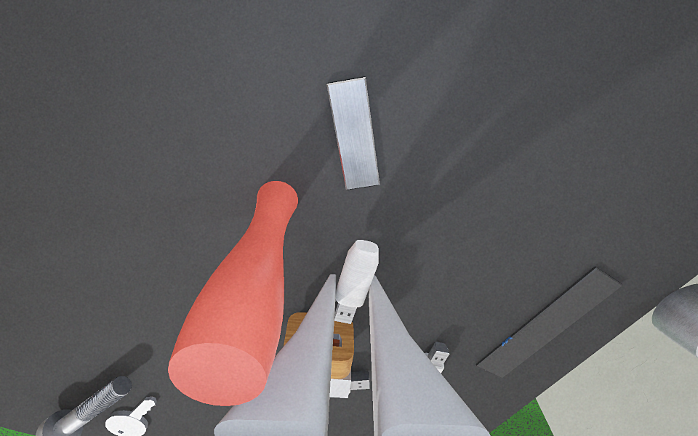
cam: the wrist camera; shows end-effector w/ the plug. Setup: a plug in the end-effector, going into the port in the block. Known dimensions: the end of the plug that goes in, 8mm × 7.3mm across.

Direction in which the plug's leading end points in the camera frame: [-0.25, 0.84, 0.48]
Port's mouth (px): (333, 339)
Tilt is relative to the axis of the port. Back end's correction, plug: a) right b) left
b
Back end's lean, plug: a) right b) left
a
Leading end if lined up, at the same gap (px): (336, 316)
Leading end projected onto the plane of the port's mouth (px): (338, 340)
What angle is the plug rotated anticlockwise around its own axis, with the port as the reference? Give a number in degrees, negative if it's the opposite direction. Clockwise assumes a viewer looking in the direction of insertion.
-1
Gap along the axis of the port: 16 mm
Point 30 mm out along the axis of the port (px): (340, 294)
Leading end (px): (342, 317)
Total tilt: 7 degrees
